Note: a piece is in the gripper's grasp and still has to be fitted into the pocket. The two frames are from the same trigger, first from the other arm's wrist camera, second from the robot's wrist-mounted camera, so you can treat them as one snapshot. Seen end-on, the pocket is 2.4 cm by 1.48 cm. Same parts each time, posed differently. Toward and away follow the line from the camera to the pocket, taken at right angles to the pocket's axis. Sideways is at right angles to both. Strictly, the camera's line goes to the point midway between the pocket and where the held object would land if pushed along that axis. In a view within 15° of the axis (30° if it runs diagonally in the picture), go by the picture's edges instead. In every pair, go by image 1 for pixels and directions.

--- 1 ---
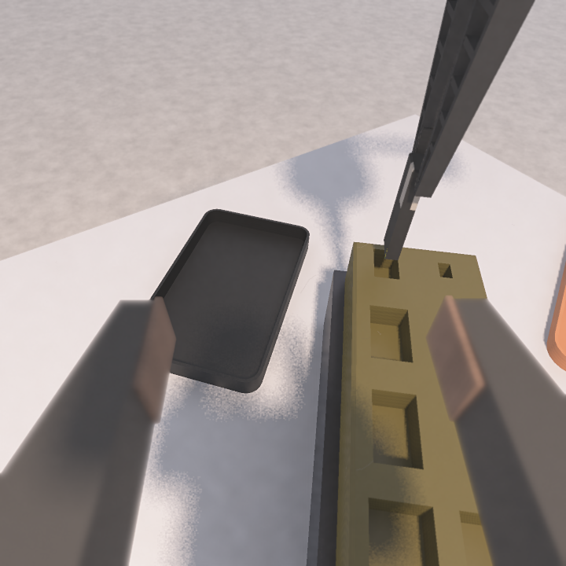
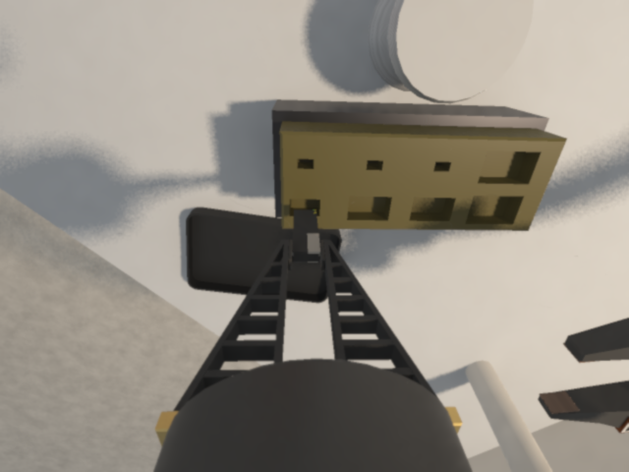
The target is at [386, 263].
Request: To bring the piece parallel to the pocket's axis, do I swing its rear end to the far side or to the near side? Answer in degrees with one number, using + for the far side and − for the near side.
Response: 0

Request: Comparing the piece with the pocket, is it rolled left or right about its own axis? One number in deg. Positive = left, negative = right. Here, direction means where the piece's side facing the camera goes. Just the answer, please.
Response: 0

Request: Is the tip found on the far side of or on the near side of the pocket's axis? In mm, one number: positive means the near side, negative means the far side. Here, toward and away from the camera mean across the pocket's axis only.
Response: 0.0

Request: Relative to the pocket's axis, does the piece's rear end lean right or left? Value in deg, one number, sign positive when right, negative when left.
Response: 0

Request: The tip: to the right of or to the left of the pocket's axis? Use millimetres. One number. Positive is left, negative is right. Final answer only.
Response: 0.0

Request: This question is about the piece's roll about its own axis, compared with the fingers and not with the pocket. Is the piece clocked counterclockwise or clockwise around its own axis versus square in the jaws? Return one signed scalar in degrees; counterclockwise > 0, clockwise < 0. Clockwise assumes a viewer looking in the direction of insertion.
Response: 0
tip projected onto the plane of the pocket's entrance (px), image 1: [386, 263]

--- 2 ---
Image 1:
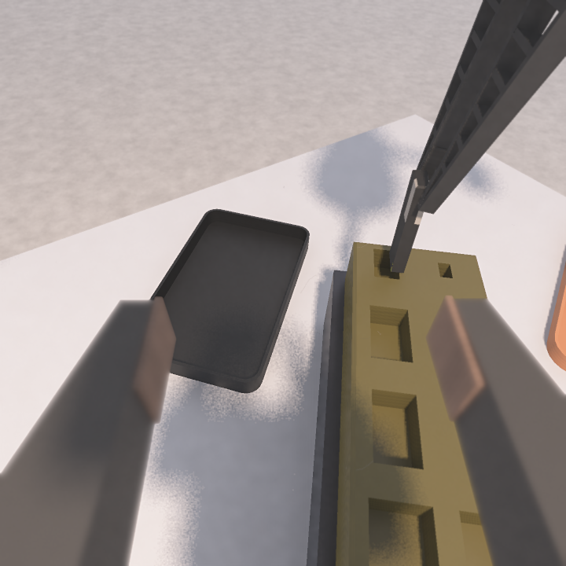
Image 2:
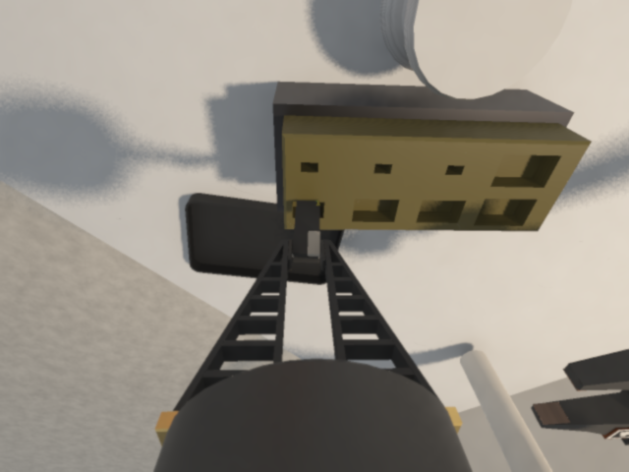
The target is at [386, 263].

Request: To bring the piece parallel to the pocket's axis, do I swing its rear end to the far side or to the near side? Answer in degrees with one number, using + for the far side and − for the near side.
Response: -2

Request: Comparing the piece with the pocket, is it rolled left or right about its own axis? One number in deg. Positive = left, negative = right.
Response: 0

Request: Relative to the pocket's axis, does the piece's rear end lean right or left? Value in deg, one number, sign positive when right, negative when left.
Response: -2

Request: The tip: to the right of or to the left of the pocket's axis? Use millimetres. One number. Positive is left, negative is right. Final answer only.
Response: -5.5

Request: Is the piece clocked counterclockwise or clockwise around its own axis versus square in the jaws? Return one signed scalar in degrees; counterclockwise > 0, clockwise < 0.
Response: 0
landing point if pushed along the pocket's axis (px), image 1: [395, 264]

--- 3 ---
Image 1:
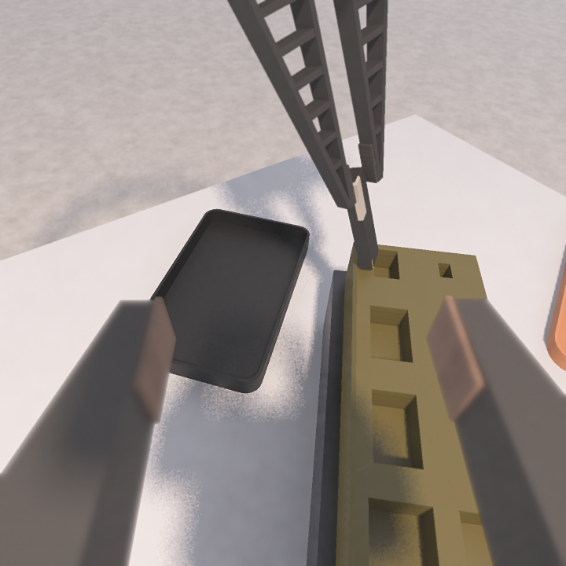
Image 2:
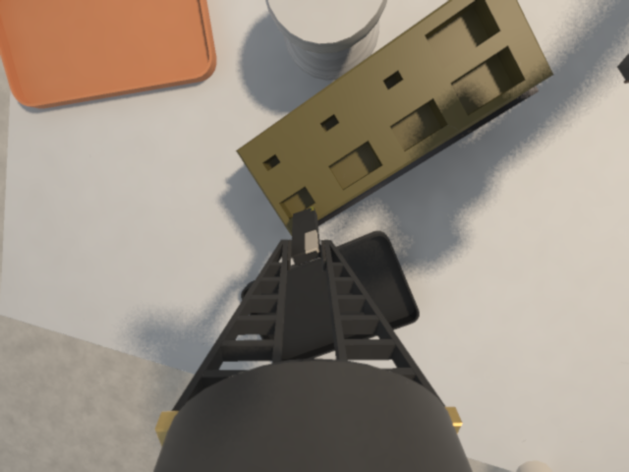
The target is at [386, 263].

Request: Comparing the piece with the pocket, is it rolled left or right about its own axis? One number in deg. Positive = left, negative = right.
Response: 13

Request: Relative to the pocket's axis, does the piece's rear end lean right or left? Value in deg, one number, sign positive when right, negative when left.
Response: -20

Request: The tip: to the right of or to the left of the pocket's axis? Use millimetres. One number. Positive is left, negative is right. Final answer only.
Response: 9.6

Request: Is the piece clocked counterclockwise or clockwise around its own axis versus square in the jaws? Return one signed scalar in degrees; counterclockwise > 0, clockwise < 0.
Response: 22
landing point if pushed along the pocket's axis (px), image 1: [369, 262]

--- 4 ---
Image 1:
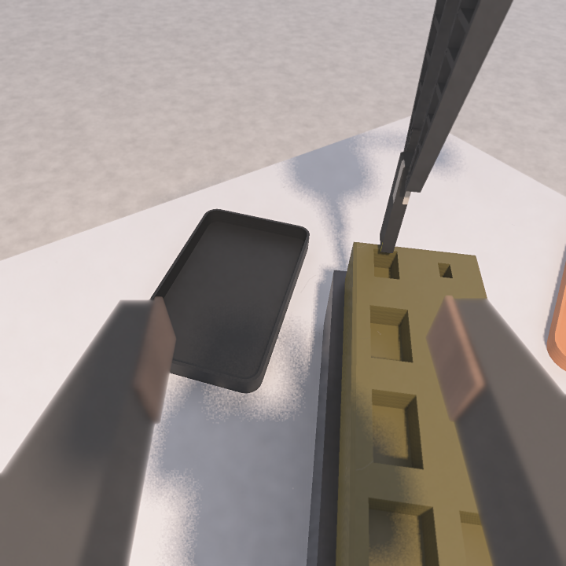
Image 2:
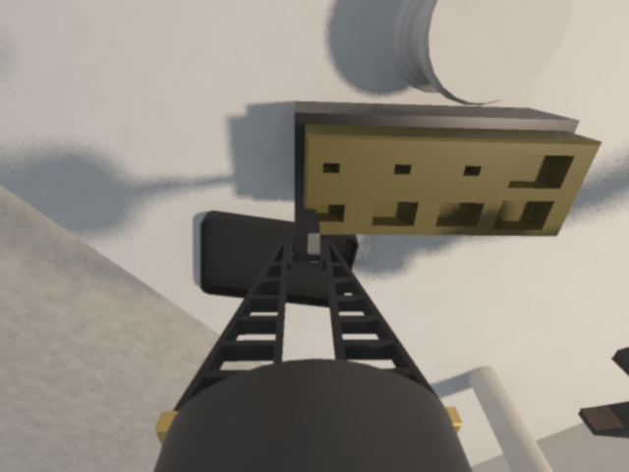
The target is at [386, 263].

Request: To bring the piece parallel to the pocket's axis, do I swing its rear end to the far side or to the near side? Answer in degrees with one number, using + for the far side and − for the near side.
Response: -2

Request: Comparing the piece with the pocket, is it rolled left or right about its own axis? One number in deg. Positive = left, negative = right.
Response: 0

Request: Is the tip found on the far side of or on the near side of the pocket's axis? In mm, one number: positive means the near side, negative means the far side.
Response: -15.3

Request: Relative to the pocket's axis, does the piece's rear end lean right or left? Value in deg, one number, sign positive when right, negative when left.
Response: -1

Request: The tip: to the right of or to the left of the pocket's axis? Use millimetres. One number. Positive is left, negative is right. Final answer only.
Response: 3.6

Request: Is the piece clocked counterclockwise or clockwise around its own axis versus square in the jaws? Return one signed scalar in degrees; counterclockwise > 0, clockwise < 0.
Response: 0
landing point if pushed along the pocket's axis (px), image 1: [385, 246]
